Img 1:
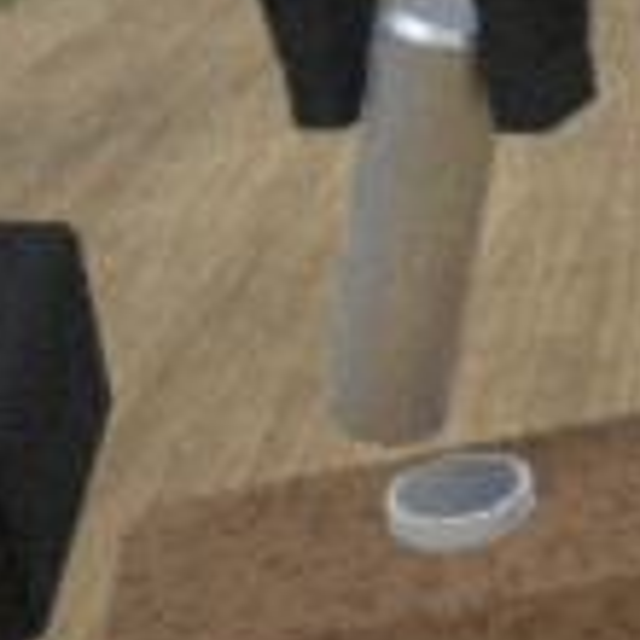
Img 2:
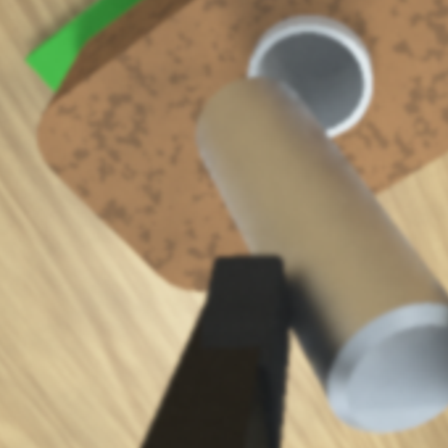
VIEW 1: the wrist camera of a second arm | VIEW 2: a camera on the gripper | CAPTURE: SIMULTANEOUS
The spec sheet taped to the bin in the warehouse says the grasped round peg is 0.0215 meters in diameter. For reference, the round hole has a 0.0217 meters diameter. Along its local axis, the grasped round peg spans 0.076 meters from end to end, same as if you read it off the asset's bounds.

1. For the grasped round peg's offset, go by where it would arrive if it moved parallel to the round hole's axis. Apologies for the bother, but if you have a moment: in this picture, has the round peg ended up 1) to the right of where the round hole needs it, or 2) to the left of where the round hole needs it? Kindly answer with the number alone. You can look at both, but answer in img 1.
2
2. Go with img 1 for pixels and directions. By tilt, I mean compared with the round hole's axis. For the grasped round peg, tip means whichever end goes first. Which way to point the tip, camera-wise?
Toward the camera.
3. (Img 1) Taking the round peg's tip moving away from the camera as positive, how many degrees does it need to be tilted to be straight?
-13.1°
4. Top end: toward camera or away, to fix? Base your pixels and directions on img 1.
away
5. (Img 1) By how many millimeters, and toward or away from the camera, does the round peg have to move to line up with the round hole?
4.6 mm toward the camera.
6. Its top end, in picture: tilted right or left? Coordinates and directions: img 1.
right
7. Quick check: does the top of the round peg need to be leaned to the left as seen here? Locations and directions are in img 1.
Yes.
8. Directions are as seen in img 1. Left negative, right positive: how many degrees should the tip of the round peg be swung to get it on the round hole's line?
16.5°
